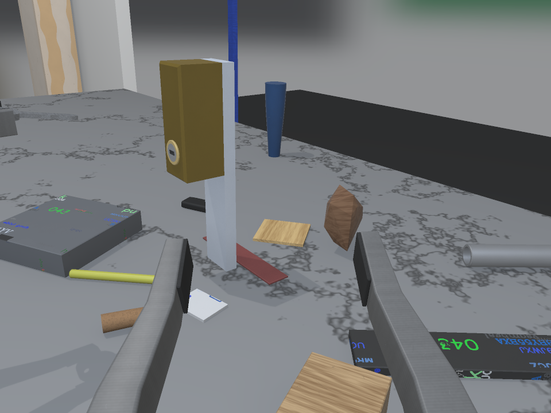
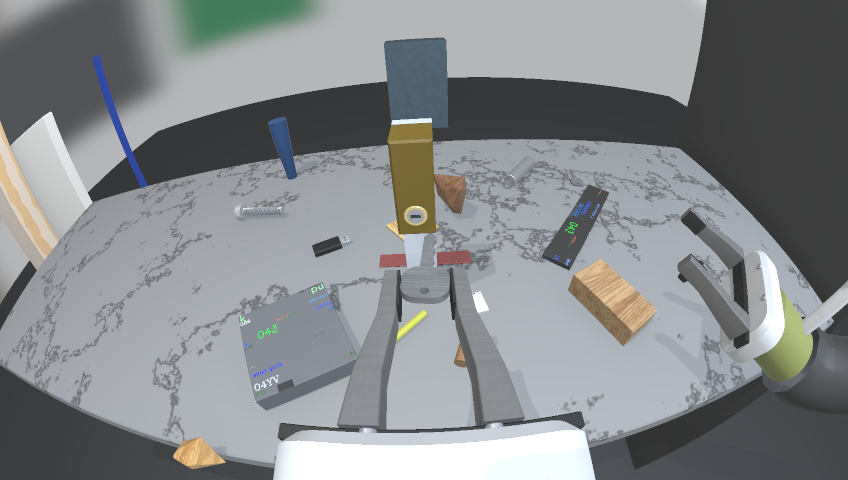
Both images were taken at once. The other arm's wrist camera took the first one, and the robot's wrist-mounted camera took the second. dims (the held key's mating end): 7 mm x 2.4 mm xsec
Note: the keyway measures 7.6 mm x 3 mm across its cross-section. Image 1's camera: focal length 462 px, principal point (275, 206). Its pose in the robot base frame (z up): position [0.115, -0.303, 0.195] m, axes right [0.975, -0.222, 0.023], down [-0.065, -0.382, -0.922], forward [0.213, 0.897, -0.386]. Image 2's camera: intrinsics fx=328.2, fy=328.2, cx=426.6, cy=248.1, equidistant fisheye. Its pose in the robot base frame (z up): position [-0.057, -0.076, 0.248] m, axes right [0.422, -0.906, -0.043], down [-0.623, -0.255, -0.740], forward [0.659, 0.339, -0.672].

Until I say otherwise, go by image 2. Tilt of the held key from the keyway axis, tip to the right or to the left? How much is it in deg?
Right, 5 degrees
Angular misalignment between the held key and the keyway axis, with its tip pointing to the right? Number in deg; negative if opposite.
+5
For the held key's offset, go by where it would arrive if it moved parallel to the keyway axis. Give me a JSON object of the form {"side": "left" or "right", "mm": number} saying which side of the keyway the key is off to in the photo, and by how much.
{"side": "right", "mm": 9.9}
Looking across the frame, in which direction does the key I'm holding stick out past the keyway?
To the right.
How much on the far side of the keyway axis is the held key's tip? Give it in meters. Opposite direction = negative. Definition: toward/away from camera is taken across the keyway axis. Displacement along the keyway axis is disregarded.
-0.0348
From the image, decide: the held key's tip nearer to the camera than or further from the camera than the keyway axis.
Nearer
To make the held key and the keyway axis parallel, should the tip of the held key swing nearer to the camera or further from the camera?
Nearer
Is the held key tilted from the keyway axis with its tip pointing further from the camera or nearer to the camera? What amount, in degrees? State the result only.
Further, 8 degrees
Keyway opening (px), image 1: (171, 152)
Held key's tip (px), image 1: (77, 117)
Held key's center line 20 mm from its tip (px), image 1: (39, 115)
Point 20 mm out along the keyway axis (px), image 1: (145, 157)
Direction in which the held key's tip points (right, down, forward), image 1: [0.82, -0.06, 0.57]
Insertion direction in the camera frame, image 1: [0.79, -0.22, 0.58]
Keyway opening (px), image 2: (415, 216)
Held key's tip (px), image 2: (431, 235)
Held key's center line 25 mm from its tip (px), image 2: (428, 262)
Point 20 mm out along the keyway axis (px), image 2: (415, 233)
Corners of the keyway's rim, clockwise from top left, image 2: (410, 215), (420, 214), (420, 217), (410, 218)
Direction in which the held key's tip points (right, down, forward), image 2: [0.07, -0.55, 0.83]
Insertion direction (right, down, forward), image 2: [-0.01, -0.67, 0.74]
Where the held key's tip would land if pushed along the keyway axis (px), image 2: (429, 176)
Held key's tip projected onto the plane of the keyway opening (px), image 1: (176, 106)
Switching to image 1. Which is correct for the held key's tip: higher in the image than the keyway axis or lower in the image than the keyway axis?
Higher
